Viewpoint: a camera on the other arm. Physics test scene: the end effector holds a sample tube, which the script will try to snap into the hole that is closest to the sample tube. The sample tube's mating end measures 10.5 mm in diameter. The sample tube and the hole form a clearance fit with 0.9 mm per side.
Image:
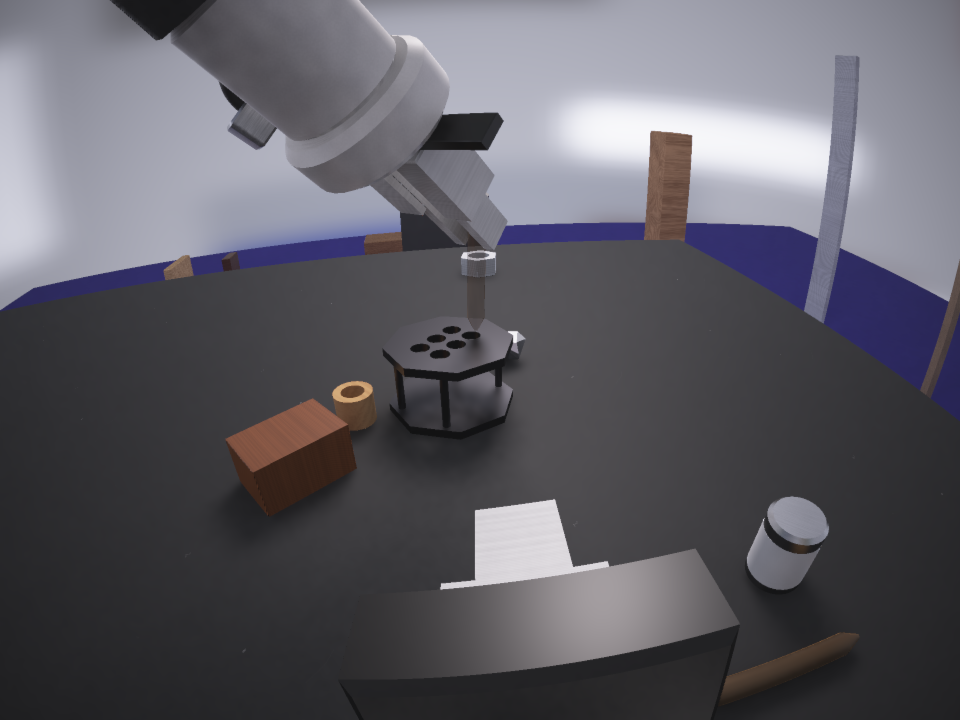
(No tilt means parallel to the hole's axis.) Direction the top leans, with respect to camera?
Toward the camera.

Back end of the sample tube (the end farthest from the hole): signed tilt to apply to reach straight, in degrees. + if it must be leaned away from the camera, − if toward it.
11°

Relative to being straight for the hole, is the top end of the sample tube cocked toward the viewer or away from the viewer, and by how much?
Toward the viewer, 11°

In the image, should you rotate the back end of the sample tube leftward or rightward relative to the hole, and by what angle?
Leftward, 2°

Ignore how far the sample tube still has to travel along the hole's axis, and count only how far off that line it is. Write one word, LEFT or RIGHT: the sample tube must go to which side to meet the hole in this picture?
LEFT

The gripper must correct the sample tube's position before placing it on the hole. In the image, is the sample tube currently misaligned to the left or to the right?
To the right

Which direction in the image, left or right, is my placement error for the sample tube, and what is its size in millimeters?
Right, 3.1 mm
